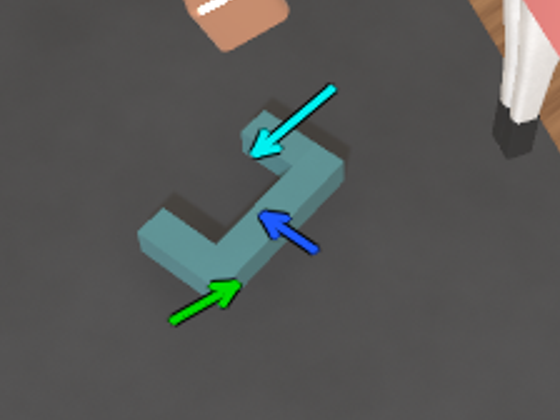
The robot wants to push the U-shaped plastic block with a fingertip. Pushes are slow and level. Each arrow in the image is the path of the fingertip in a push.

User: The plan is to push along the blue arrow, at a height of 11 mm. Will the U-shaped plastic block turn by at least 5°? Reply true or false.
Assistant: false
